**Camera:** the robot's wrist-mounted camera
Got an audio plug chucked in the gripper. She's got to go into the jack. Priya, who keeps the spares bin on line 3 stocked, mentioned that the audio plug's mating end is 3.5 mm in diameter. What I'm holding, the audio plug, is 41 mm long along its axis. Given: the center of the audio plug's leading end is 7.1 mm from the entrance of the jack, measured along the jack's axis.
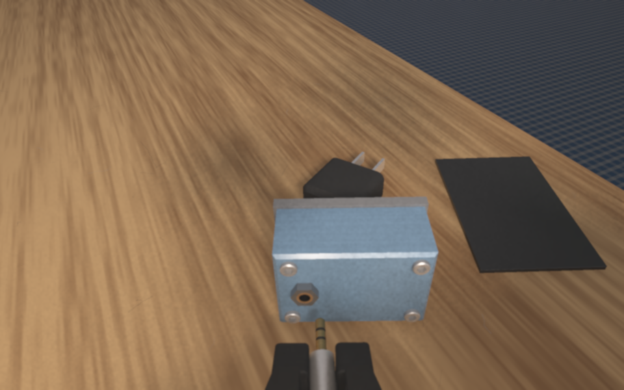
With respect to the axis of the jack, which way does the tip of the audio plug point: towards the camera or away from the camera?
Towards
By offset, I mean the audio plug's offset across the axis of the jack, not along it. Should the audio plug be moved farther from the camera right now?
No
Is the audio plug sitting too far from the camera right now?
Yes
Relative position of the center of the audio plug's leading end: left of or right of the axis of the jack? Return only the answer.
Right
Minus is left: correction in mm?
-6 mm
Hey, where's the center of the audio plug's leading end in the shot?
(320, 319)
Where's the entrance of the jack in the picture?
(304, 298)
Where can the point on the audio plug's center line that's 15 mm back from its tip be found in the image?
(321, 358)
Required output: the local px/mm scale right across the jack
2.7
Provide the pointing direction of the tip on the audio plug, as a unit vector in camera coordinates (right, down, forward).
[-0.03, -0.66, 0.75]
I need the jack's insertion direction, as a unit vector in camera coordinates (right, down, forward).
[0.00, -0.63, 0.77]
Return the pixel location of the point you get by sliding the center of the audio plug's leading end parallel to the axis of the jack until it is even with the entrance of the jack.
(319, 303)
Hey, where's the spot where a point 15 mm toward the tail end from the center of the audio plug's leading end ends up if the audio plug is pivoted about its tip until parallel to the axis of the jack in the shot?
(320, 358)
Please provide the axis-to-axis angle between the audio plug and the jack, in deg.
2.5
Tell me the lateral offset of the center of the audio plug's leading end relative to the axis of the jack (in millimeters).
6
